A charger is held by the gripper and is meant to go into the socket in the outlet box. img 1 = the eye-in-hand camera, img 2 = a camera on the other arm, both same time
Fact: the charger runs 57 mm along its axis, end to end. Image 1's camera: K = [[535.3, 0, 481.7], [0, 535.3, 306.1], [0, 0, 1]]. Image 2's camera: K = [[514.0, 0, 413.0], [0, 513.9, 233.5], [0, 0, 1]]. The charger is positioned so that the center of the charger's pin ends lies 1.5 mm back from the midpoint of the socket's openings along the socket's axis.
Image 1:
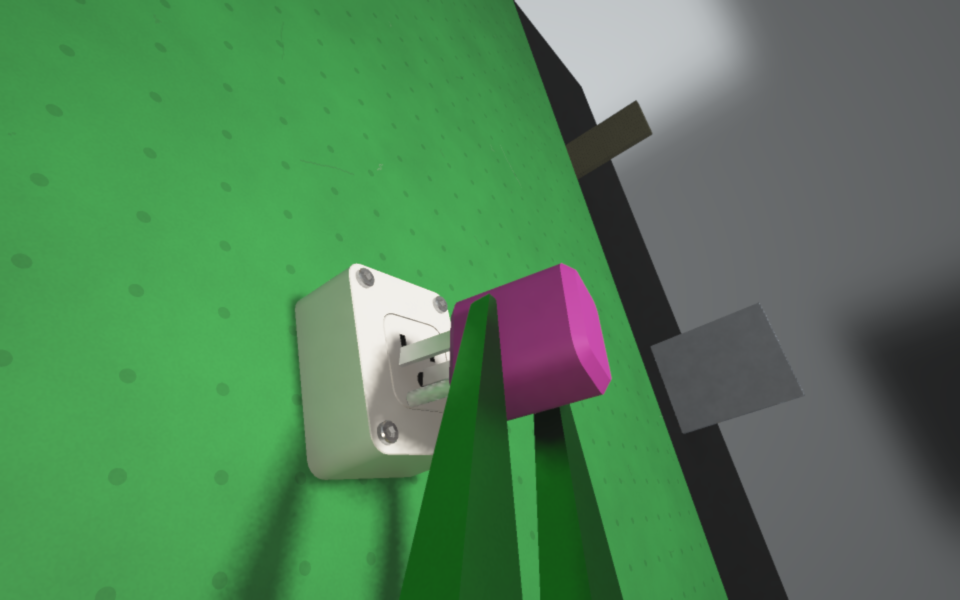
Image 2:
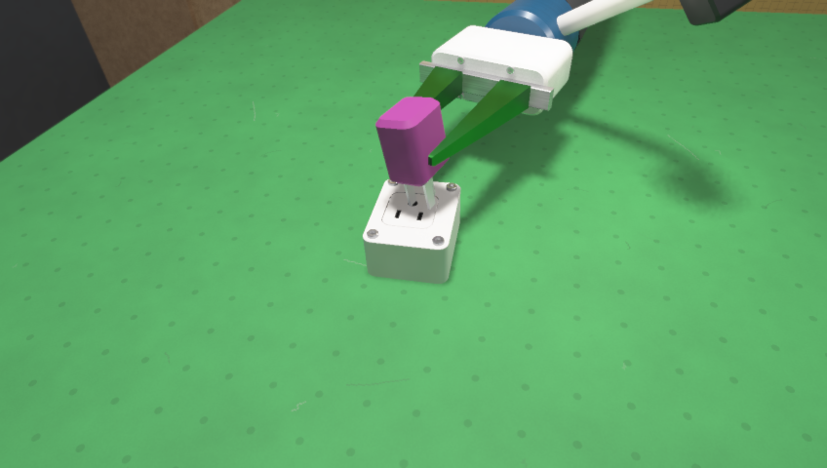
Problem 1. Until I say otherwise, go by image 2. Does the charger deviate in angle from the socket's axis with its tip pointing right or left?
Right
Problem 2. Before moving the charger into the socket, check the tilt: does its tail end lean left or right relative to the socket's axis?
Left
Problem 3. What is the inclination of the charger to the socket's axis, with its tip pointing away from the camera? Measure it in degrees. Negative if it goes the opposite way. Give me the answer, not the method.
-5
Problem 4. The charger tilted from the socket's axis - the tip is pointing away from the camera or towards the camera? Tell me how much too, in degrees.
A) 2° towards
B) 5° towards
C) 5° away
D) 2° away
B
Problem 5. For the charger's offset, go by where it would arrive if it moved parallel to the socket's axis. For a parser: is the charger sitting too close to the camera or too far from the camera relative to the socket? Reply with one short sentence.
It is too far from the camera.
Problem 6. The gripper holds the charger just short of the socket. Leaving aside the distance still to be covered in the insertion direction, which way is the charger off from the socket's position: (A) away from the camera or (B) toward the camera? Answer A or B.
A
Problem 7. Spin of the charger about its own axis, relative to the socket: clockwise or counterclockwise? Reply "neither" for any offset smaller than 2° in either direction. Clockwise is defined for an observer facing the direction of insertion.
Clockwise
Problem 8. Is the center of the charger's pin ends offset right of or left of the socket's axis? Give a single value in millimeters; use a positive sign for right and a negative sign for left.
+9
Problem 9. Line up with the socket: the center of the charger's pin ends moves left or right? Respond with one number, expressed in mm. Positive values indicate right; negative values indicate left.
-9
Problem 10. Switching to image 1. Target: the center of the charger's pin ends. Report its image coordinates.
(411, 382)
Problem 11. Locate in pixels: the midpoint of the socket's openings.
(420, 363)
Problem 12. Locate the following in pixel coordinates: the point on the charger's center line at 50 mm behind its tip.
(569, 331)
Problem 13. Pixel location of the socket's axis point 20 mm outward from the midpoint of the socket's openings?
(469, 339)
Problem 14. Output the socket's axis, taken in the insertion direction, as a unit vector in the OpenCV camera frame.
[-0.79, 0.41, 0.46]
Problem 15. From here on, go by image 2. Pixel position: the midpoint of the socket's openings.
(410, 209)
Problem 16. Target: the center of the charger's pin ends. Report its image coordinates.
(426, 200)
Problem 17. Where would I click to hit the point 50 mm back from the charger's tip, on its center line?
(409, 120)
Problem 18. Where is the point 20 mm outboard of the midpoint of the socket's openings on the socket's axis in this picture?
(409, 180)
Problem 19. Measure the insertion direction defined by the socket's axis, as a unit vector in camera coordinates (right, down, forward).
[0.04, 0.75, 0.66]
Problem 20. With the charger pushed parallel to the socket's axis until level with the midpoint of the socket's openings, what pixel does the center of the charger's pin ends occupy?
(426, 202)
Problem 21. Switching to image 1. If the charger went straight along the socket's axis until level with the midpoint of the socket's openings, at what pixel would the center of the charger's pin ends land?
(407, 384)
